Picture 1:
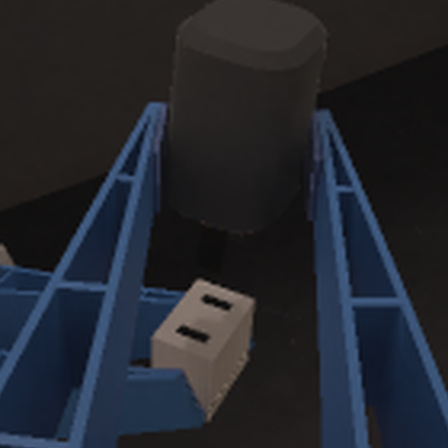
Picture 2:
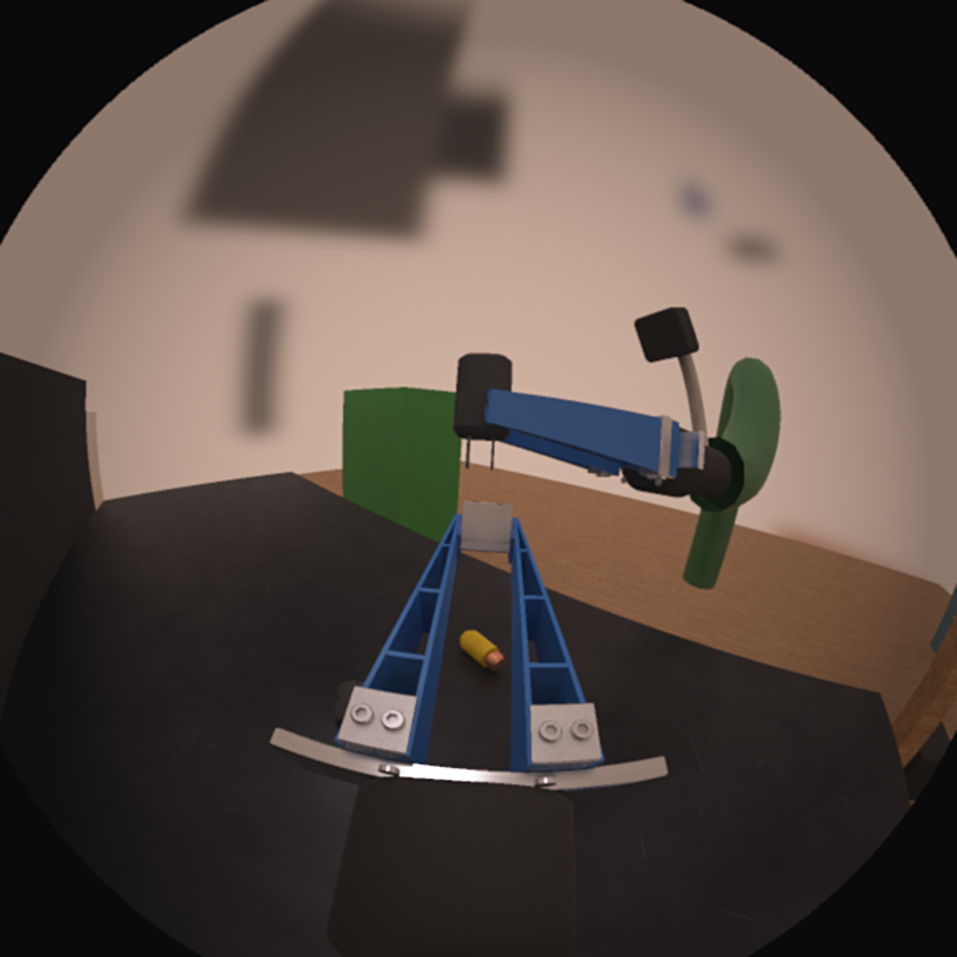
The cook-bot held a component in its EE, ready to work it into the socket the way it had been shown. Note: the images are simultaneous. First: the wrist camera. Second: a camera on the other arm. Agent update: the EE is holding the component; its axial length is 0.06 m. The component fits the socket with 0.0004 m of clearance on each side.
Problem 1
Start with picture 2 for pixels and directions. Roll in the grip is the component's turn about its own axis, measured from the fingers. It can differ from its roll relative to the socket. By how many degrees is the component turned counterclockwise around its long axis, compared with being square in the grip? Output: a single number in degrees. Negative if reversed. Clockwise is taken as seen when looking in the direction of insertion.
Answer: -24
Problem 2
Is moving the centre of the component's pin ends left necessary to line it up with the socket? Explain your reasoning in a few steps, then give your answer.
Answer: Tip at [479, 469], socket at [487, 503]
Gap along the axis ≈ 17.1 mm
Pushed straight in, it lands at [477, 502]
Its miss has a component of 10.6 px left
Scale that way ≈ 1.95 px/mm
Offset = 10.6 / 1.95 = 5.4 mm
=> no
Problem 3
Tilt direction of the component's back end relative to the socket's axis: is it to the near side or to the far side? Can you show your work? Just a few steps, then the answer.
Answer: If it were straight, the component would be seen about 93° from end-on
It's seen about 96° from end-on
Its back end leans 96 - 93 = 3° to the far side, so its tip points to the near side
=> far side
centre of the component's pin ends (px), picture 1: [221, 253]
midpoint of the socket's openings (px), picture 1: [205, 317]
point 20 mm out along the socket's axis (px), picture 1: [209, 256]
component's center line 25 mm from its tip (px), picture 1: [234, 167]
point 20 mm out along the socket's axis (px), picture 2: [490, 464]
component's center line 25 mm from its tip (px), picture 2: [482, 422]
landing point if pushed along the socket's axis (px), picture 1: [217, 305]
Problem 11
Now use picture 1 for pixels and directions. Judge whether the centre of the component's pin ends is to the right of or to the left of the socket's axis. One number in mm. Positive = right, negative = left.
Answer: 2.7
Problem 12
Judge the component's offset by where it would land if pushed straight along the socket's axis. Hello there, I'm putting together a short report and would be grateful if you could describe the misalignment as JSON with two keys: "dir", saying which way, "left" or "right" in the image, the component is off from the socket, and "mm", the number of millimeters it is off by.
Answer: {"dir": "right", "mm": 2.7}
